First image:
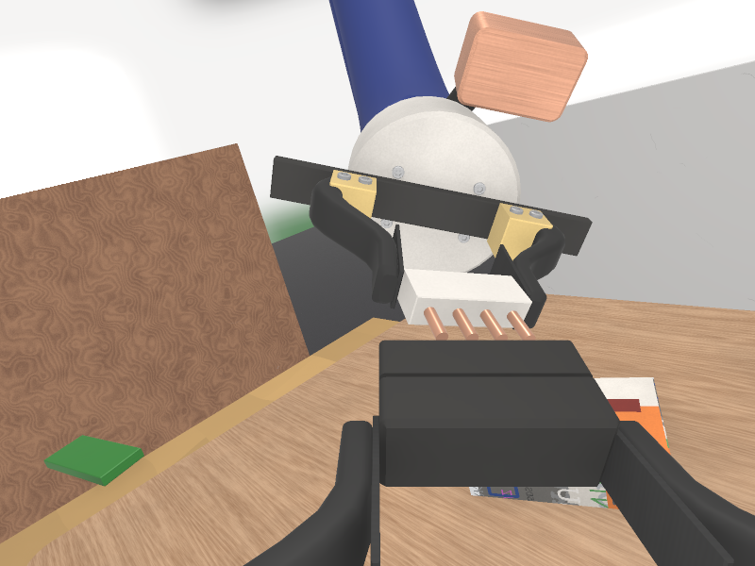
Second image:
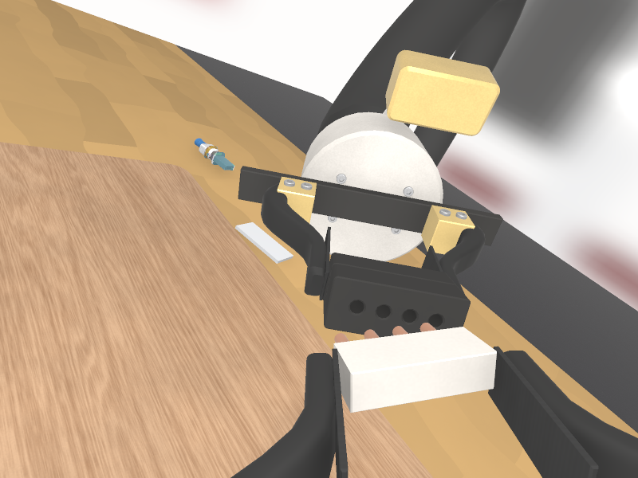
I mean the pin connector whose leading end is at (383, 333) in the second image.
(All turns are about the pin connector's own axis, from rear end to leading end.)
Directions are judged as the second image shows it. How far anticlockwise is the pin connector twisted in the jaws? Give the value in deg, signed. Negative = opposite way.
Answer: 0

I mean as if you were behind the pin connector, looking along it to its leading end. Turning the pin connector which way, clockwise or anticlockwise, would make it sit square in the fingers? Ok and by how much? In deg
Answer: 0°

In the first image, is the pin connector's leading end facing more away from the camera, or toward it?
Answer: Toward
